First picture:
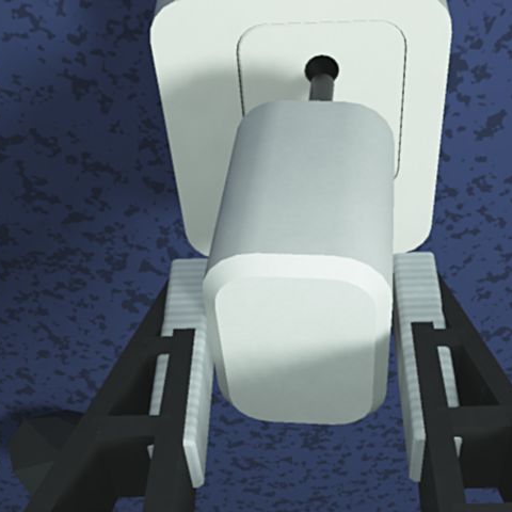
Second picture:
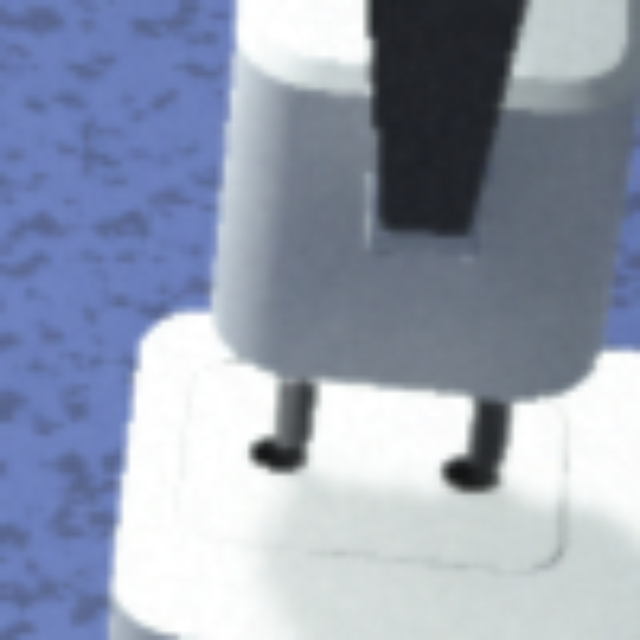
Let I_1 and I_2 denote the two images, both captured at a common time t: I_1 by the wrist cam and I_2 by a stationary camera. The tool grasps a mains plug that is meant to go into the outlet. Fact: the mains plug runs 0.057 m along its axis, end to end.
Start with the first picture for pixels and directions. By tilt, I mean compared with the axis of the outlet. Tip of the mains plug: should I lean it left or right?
Left.
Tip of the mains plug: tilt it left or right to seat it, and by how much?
Left by 5°
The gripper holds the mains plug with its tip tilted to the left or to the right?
The tip is tilted to the right.
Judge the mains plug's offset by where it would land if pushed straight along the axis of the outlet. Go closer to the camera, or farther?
Closer.
